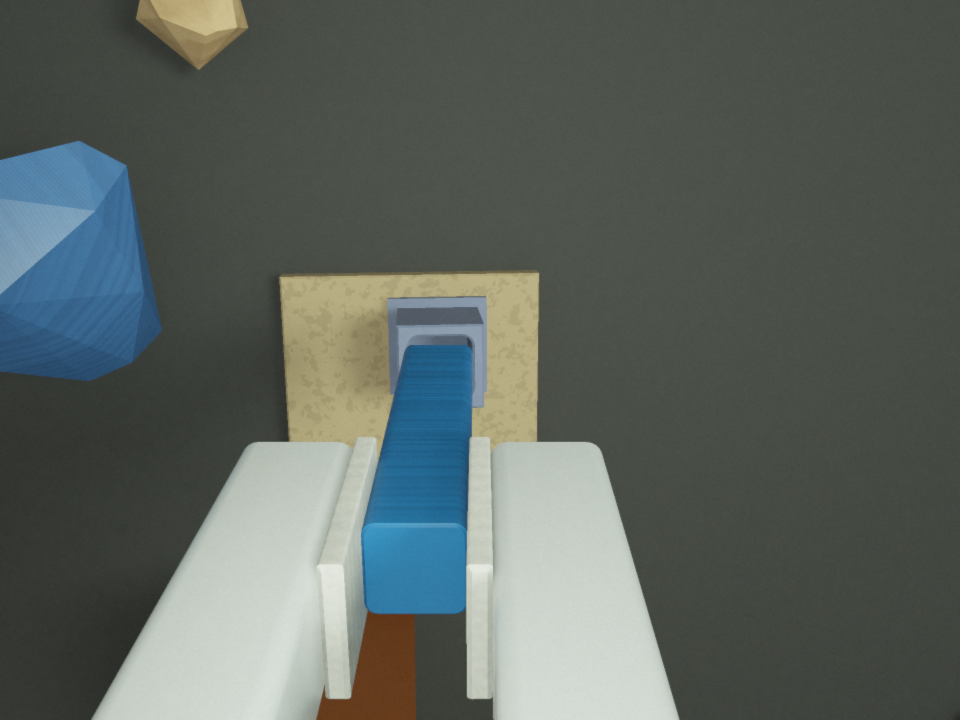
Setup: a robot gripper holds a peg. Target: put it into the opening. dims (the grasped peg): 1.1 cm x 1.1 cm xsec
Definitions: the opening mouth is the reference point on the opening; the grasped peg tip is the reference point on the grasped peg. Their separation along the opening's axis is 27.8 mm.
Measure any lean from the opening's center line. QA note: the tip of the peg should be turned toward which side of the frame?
Left
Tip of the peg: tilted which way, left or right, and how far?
4.4° to the right
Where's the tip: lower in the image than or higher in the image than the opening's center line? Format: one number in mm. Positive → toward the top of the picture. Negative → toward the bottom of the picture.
6.0
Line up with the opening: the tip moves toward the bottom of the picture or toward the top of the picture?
down
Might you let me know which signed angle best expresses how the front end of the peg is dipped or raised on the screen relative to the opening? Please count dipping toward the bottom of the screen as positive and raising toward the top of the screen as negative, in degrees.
-5.4°
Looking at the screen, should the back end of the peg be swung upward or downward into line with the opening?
upward
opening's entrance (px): (440, 367)
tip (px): (438, 376)
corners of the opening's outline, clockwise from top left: (408, 337), (472, 336), (472, 397), (409, 399)
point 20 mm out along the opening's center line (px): (445, 397)
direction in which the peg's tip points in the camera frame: [0.00, -0.34, 0.94]
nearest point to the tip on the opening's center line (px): (446, 410)
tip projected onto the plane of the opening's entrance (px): (434, 338)
